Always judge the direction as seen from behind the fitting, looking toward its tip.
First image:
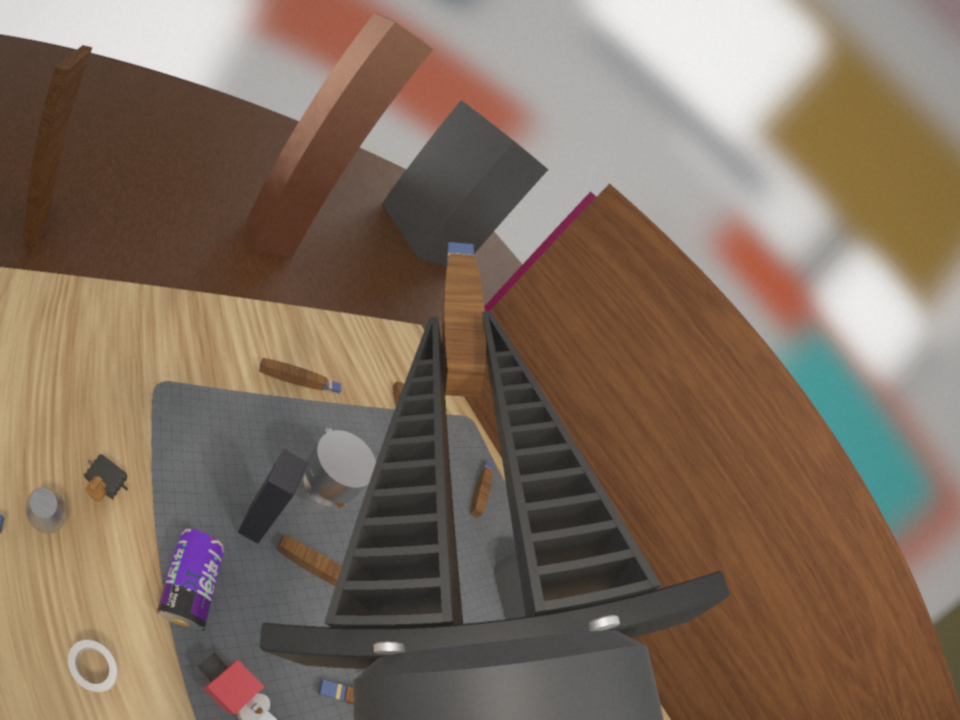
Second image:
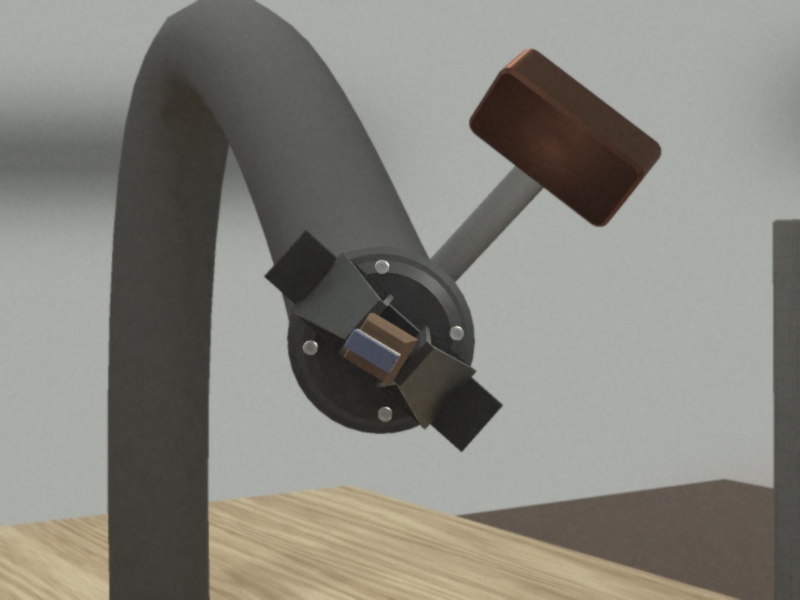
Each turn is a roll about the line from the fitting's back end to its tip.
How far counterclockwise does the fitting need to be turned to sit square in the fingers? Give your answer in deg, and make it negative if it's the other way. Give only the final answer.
11

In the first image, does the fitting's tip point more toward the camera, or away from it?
away

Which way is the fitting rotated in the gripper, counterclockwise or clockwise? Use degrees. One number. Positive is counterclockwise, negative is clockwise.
-11
